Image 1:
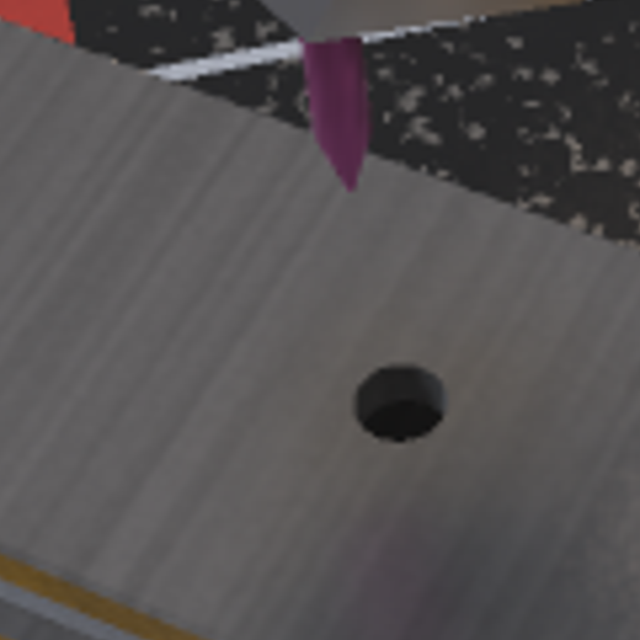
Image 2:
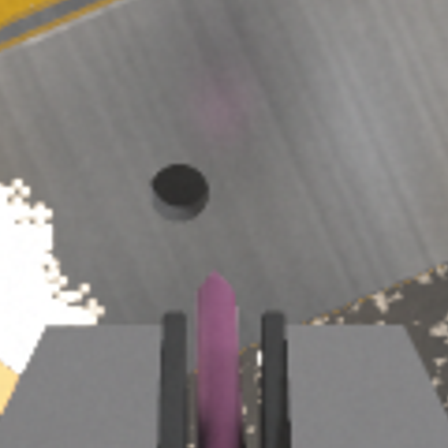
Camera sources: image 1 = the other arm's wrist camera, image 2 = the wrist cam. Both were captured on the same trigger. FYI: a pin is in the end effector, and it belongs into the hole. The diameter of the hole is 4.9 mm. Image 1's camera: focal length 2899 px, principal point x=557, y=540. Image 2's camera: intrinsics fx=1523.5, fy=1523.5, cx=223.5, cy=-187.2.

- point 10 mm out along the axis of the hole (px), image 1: x=386, y=283
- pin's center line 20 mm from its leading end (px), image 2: x=220, y=420
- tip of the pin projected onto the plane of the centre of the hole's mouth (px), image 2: x=215, y=199
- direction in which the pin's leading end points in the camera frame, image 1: [0.03, 0.56, 0.83]
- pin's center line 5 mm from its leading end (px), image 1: x=341, y=117
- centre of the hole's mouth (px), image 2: x=179, y=193
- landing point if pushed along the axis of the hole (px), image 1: x=373, y=362
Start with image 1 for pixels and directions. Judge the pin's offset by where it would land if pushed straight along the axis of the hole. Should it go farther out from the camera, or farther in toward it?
Farther in toward the camera, 2.7 mm.
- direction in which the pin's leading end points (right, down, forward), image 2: [-0.02, -0.13, 0.99]
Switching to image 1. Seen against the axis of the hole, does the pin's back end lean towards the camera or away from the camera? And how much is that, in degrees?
away, 1°
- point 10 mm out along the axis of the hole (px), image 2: x=175, y=242
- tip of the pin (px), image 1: x=350, y=188
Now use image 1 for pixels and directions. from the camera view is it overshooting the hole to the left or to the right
to the left
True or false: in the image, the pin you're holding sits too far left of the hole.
True
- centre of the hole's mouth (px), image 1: x=400, y=402
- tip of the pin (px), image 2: x=214, y=273
